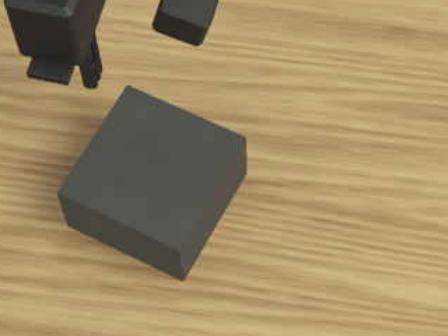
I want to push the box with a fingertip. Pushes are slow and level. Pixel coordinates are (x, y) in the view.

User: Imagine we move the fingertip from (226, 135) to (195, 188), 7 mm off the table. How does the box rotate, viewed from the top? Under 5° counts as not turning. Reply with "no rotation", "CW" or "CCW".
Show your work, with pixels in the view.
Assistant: In the view, it goes mostly down.
The center of mass is at (155, 182). Projected to the push's height, it's at (157, 195).
The push's line passes right of the center of mass.
Pushing down, right of the center of mass, turns it clockwise.
Answer: CW
